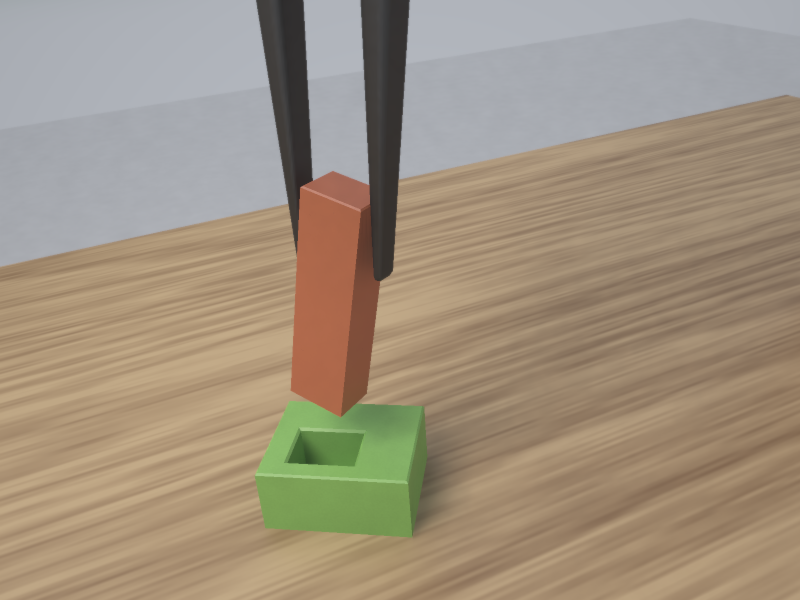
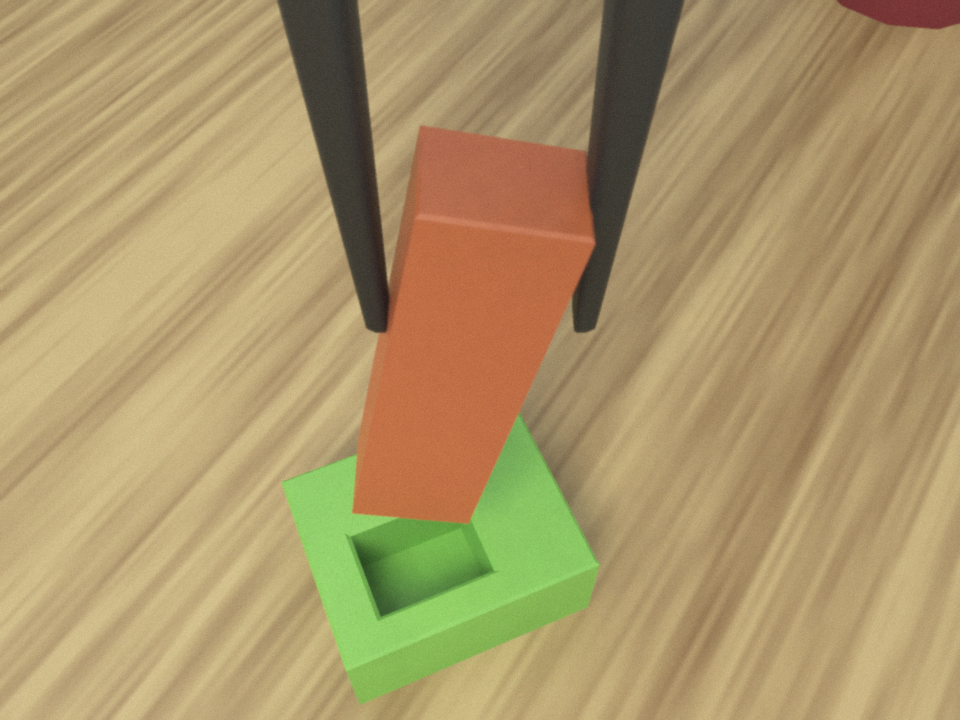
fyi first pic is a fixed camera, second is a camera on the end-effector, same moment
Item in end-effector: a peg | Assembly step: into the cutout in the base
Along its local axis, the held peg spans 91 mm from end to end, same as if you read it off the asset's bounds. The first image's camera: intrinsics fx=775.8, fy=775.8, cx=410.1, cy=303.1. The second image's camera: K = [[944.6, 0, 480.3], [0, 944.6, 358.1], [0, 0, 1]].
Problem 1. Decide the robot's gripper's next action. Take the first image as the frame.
Swing the peg's rear end 9° to the left and 7° away from the viewer, pivoting on its tip. Twist it 23° anticlockwise, as seen from its rear end. Shift the peg 3.9 mm to the left and 6.1 mm toward the viewer. Then slide it straight in.

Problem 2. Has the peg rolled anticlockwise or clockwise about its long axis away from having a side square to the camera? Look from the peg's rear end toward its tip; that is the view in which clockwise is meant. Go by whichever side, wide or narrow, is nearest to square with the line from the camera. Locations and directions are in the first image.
clockwise
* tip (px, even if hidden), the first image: (328, 393)
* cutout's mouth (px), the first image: (326, 446)
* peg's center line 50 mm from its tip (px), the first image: (337, 290)
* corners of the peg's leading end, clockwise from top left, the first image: (292, 391), (318, 370), (364, 394), (340, 417)
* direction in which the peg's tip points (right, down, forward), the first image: [-0.12, 0.82, 0.56]
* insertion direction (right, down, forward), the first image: [0.06, 0.87, 0.48]
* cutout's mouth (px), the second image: (421, 551)
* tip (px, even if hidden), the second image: (412, 481)
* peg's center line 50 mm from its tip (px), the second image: (453, 349)
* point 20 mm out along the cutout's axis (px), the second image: (416, 514)
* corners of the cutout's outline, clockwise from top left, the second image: (349, 534), (459, 492), (494, 569), (380, 615)
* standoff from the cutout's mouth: 21.5 mm
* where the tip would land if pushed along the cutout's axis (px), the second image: (417, 523)
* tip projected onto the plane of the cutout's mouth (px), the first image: (334, 435)
